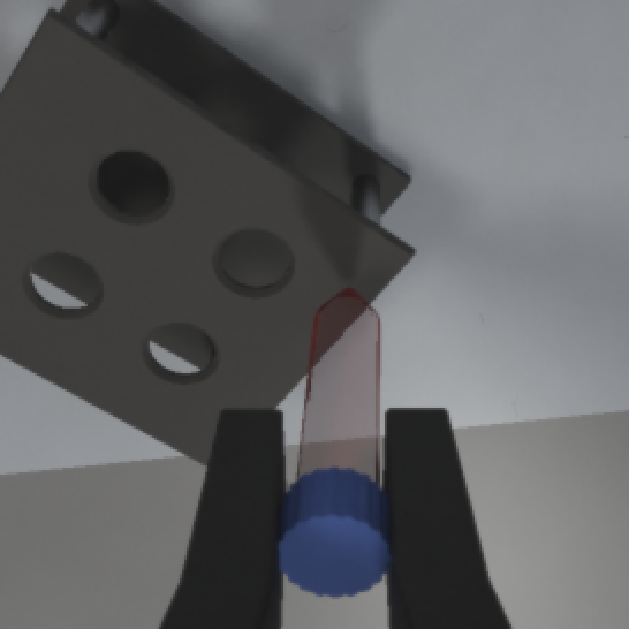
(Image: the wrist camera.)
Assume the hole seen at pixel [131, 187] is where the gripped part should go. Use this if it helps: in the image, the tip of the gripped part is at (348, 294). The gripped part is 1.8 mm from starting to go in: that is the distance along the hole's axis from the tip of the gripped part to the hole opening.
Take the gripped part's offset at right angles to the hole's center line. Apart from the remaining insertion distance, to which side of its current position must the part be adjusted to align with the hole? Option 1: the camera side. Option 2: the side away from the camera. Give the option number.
1
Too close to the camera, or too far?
Too far.
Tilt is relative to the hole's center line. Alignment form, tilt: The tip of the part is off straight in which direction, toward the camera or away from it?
The tip is off straight by 2° away from the camera.
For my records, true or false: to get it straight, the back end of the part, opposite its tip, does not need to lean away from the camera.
False
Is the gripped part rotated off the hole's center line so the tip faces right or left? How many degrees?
1 degree right
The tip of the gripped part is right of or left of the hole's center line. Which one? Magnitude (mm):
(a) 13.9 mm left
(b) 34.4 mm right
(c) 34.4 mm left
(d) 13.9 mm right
b
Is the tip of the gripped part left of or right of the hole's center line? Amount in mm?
34.4 mm right
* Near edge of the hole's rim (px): (136, 154)
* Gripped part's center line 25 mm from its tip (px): (343, 393)
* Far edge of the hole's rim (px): (127, 218)
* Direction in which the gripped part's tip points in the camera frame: [0.04, -0.53, 0.85]
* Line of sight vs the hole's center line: 30 degrees
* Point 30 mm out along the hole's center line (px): (82, 301)
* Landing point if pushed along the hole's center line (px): (349, 287)
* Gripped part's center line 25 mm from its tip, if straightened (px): (344, 398)
